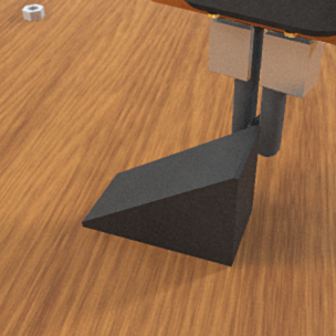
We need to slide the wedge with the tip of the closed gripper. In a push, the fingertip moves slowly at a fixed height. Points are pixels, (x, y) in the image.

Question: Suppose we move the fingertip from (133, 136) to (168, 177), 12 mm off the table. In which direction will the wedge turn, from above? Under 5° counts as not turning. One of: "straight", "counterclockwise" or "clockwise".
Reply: counterclockwise
